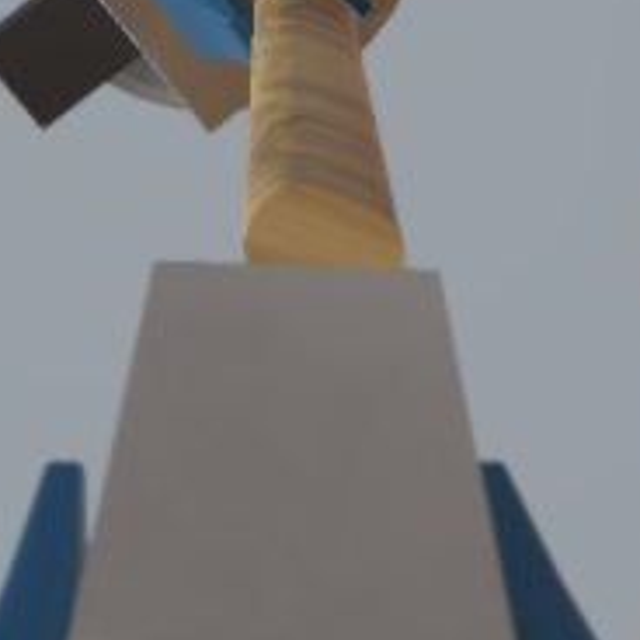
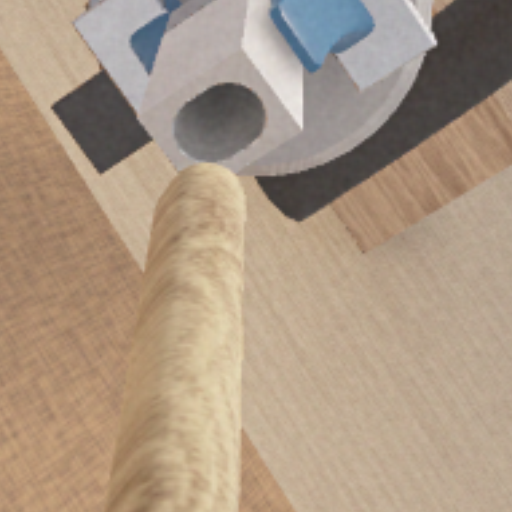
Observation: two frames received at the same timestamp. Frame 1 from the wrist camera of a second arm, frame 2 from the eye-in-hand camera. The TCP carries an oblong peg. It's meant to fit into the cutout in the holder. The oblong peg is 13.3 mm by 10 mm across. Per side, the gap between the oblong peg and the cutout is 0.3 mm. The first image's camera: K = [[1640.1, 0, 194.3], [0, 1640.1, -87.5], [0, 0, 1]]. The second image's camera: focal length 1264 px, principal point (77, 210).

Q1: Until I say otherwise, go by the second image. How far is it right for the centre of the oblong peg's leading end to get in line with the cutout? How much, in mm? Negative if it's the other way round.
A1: 0.8
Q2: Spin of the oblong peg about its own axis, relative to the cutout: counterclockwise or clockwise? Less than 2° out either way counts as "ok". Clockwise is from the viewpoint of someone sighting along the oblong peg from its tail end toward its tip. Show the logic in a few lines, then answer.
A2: Across its tip, its midline runs from (166, 188) to (231, 226)
Matched to the cutout, that would run from (176, 179) to (221, 235)
So it's rolled about 22° counterclockwise
Final answer: Counterclockwise
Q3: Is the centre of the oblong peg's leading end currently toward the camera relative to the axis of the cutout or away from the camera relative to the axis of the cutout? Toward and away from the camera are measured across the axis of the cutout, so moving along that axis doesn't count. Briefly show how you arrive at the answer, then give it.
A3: The second image: tip at (198, 207), cutout at (219, 124)
The first image: tip at (324, 252), cutout at (293, 373)
Let g be the gap along the axis, d the offset away from the second image's camera, and s the offset to the right in the second image
s ≈ -0.8 mm
In the second image it looks 11.2 mm out along the axis: 0.37 g + 0.93 d + 0.01 s = 11.2
In the first image it looks 9.5 mm out along the axis: 0.44 g - 0.65 d - 0.62 s = 9.5
Solving: g = 24.1 mm, d = 2.5 mm
Final answer: Away
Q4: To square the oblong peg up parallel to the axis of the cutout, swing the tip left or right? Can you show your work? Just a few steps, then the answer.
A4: Tip at (198, 207)
50 mm back along its center line: (177, 436)
If it were straight, that would be at (160, 429)
The difference has a component of 18.2 px right
At about 10.61 px/mm, that's 18.2 / 10.61 = 1.7 mm
Its tail end leans asin(1.7 / 50) = 2° that way, so its tip points left
Final answer: Right
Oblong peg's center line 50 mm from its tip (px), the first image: (310, 90)
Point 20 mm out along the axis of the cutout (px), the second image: (210, 178)
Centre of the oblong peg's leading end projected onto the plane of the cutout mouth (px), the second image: (210, 139)
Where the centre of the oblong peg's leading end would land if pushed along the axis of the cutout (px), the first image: (329, 392)
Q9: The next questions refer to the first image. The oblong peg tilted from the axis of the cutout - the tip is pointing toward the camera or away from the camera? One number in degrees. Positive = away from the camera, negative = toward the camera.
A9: -2
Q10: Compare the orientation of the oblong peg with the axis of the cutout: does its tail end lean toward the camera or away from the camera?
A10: Away
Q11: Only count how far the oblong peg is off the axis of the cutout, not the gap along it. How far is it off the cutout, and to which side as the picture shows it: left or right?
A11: 2.3 mm to the right
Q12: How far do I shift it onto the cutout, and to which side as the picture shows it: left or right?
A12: 2.3 mm to the left
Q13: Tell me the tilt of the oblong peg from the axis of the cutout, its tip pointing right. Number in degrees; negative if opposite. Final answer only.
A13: 1
